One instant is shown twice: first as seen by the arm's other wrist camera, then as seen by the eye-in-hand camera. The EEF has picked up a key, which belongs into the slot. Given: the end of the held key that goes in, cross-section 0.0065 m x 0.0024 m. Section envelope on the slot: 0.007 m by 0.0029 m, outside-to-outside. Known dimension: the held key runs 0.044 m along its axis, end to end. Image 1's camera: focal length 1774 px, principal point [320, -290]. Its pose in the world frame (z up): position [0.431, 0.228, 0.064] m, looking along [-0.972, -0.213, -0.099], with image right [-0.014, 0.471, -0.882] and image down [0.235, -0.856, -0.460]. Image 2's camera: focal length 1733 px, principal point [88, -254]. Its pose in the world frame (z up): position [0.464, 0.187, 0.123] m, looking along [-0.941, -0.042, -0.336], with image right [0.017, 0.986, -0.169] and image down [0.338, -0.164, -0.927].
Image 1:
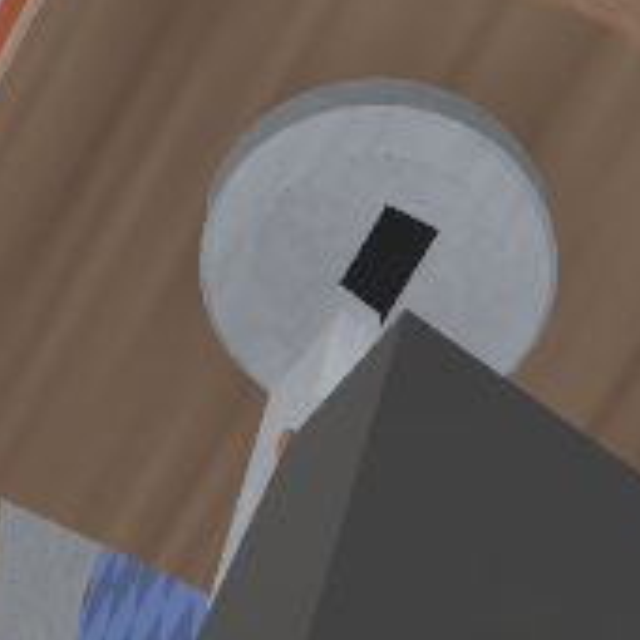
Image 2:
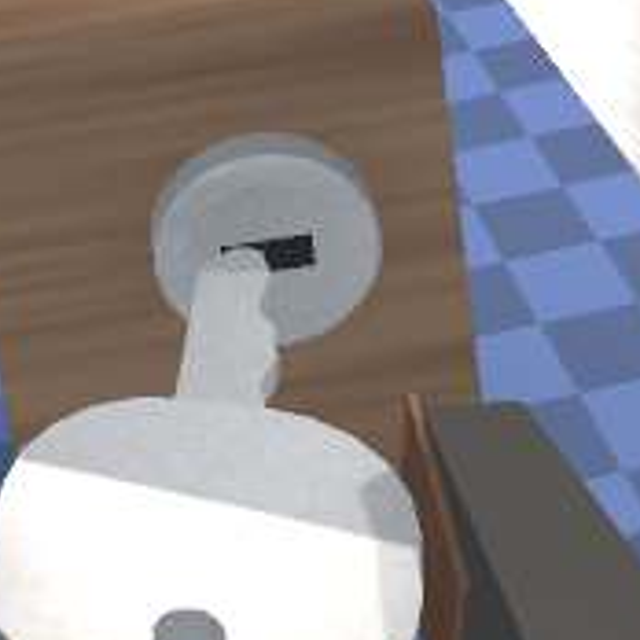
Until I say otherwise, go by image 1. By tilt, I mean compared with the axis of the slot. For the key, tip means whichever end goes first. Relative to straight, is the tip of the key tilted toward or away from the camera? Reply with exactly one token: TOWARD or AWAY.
TOWARD

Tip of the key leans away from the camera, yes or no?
No

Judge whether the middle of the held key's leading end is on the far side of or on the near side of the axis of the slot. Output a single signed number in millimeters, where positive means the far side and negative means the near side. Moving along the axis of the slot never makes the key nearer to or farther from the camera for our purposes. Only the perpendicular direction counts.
1.0

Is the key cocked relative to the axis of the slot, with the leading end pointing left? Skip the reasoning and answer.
No

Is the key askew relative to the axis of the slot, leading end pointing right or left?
Right

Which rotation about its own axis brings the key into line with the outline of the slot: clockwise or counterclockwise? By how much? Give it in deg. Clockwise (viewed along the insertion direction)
Counterclockwise, 10°

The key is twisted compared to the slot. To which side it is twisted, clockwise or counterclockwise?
Clockwise
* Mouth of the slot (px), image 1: [378, 274]
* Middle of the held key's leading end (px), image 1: [347, 311]
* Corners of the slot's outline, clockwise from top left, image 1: [386, 203], [440, 229], [370, 343], [318, 317]
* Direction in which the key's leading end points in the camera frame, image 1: [0.18, -0.33, 0.93]
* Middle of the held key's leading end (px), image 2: [247, 262]
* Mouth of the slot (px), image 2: [268, 256]
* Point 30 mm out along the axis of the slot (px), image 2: [325, 565]
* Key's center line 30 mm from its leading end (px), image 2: [205, 547]
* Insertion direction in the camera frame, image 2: [-0.02, -0.34, 0.94]
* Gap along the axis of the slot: 1.5 mm
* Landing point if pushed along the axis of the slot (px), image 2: [245, 250]
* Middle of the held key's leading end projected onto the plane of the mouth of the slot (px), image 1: [347, 293]

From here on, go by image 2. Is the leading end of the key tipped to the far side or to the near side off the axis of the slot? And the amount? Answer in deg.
Far side, 6°
